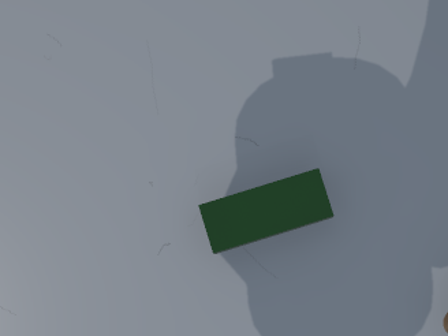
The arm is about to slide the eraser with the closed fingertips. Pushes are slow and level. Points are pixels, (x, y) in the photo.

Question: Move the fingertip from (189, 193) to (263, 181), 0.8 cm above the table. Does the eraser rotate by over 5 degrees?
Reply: No.
